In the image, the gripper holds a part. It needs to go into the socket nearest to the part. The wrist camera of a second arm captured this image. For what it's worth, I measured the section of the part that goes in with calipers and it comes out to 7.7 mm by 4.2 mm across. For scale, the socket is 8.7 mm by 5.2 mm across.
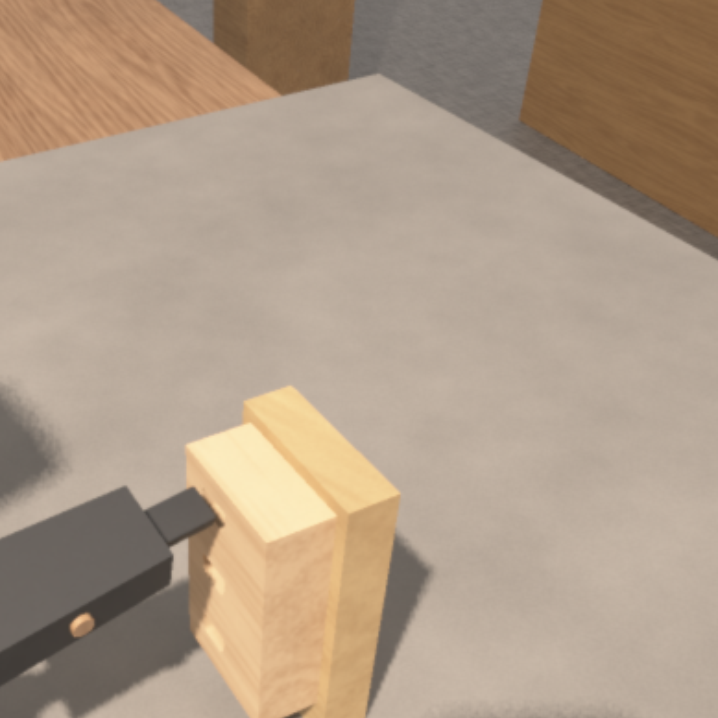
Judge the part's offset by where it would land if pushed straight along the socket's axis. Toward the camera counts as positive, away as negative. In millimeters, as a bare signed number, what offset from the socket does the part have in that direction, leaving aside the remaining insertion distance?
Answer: 2.3

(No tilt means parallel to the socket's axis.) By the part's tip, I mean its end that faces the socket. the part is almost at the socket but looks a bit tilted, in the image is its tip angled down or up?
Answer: its tip is angled up.

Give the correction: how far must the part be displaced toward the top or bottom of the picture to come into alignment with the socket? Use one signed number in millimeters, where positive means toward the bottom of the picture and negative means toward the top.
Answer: +1.3 mm

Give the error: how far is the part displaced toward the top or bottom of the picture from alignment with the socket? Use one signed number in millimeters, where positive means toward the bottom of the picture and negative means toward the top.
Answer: -1.3 mm

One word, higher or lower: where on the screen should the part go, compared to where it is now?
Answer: lower

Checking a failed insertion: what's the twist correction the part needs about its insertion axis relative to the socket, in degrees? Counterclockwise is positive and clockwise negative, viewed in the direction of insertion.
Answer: 16°

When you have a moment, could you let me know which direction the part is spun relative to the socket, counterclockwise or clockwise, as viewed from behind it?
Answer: Clockwise

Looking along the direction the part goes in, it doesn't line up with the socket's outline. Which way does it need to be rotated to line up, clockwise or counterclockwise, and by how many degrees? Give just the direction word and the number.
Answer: counterclockwise 16
